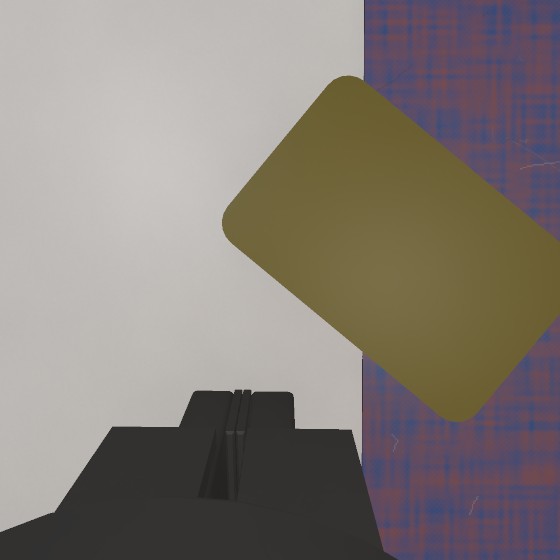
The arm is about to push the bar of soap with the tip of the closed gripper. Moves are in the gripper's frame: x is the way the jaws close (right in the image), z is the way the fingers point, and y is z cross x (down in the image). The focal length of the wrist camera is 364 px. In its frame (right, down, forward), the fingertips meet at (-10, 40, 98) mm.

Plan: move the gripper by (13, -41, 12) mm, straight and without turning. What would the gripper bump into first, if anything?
The bar of soap

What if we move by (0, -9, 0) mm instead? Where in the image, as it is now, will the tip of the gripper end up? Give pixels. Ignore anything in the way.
(243, 396)

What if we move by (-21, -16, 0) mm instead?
(160, 372)
